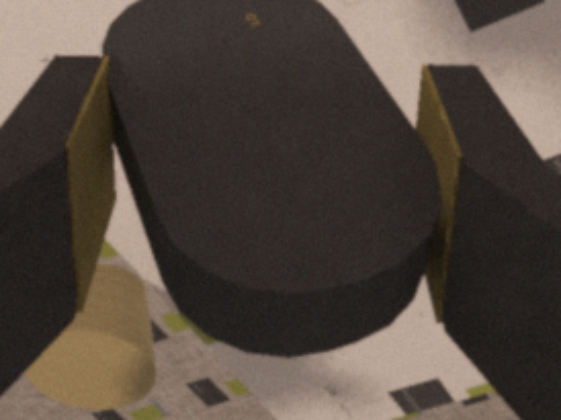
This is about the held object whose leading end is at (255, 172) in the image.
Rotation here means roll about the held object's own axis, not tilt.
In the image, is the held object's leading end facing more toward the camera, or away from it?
away
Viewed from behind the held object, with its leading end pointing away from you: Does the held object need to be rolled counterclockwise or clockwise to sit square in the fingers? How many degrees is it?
clockwise, 21.8°
